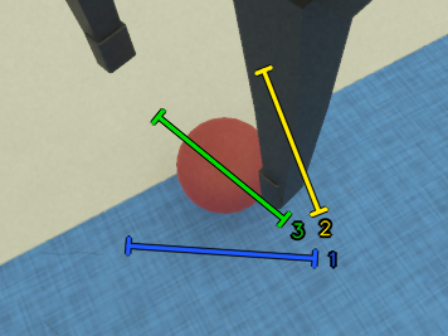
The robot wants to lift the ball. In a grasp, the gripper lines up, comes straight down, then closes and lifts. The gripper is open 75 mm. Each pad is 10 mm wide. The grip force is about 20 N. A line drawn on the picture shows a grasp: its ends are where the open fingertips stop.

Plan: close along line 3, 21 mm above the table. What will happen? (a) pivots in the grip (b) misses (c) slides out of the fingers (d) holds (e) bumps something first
d
